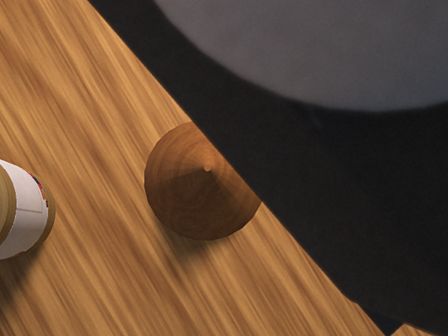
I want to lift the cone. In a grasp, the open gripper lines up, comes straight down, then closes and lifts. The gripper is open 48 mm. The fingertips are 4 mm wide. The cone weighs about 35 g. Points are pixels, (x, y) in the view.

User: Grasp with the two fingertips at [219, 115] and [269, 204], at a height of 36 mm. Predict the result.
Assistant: The fingers miss it, and close on air.
